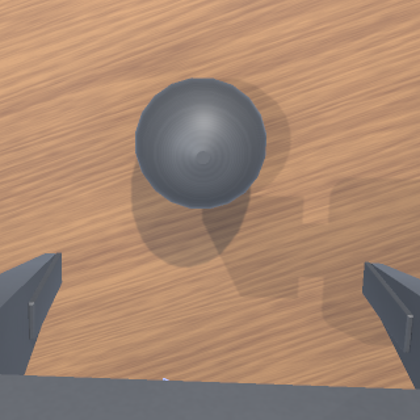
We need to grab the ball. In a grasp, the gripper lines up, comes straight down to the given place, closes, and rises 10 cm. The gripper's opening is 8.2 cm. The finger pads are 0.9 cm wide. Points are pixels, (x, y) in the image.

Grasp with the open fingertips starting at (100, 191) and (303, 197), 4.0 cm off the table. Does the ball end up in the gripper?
No.
